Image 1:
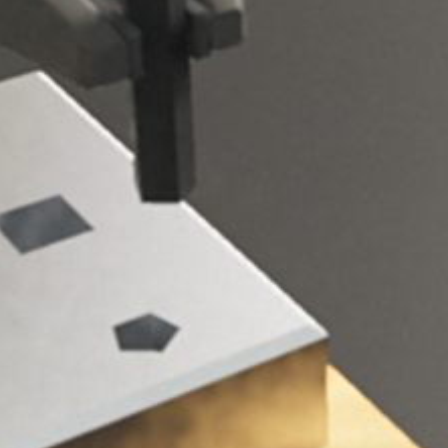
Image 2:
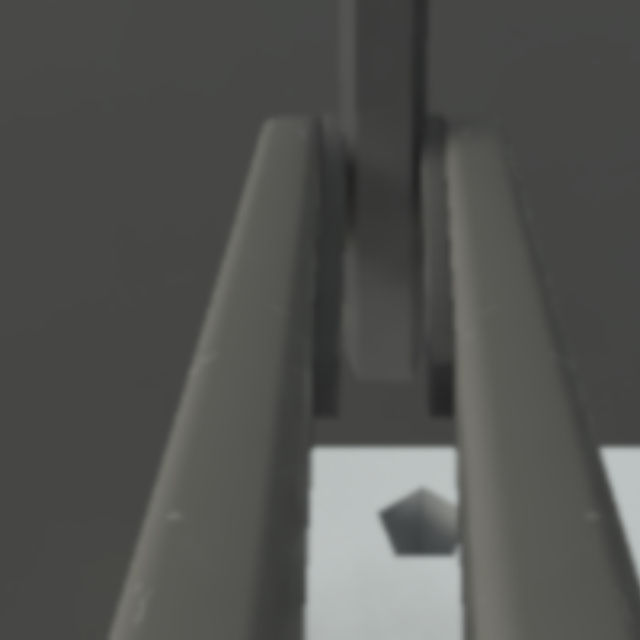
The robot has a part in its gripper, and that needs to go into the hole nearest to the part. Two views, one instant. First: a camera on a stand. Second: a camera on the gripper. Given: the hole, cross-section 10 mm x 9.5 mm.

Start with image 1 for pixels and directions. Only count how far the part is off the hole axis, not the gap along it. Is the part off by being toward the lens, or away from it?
Away from the lens, 1.5 mm.
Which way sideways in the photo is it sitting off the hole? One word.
right
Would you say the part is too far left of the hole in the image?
No
